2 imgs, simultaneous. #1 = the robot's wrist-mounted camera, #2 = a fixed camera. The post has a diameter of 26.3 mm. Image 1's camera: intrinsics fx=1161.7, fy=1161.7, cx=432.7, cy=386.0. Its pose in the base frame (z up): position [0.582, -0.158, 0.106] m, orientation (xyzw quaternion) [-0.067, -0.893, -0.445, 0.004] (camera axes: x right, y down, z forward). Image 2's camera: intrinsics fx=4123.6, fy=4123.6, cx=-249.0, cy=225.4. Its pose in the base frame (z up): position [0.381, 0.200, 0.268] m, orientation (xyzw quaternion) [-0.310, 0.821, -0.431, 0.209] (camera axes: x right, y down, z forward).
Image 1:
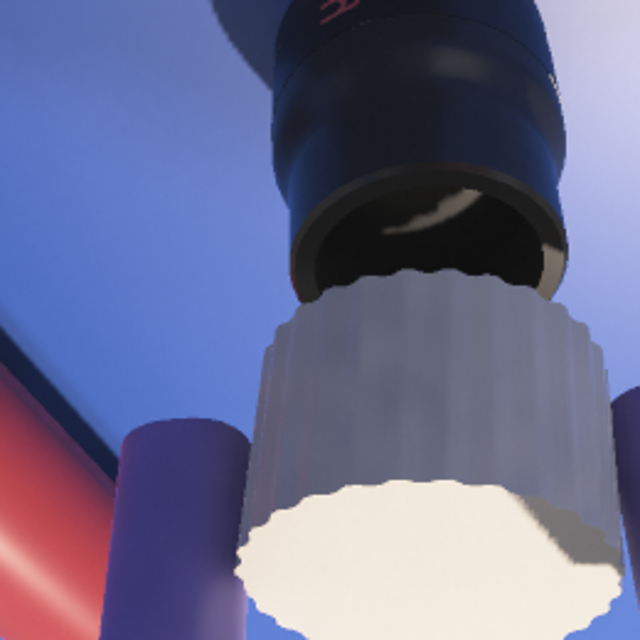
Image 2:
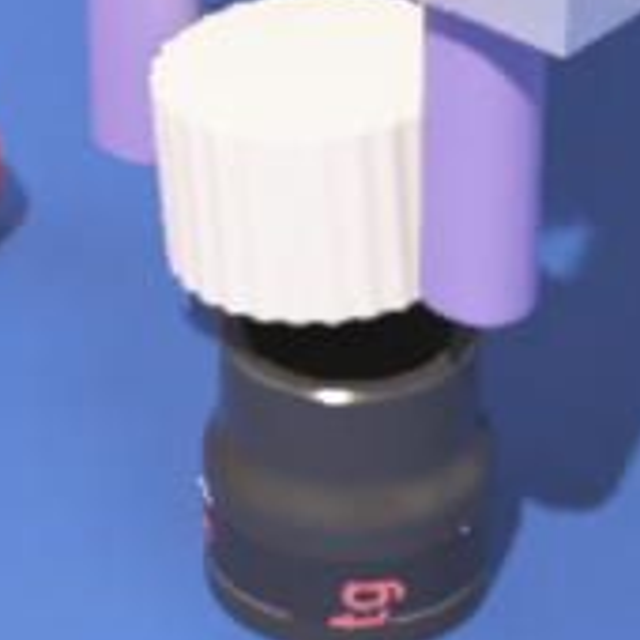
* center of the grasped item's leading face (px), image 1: x=434, y=385
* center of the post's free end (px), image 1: x=429, y=271
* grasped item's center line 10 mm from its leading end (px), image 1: x=432, y=479
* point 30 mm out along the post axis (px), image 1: x=454, y=553
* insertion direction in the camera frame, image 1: [-0.07, -0.79, 0.60]
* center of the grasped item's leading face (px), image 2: x=325, y=240
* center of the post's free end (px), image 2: x=348, y=321
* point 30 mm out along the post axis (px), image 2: x=349, y=64
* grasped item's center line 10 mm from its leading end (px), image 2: x=317, y=151
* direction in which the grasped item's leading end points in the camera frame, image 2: [0.14, 0.86, 0.49]
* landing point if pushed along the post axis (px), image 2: x=325, y=332
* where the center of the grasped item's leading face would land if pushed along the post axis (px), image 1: x=426, y=293
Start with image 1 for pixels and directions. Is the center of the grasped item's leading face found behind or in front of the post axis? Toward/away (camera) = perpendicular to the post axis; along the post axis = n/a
behind
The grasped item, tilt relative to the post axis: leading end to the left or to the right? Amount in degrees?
right, 5°
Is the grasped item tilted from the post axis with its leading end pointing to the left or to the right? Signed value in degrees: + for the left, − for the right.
-5
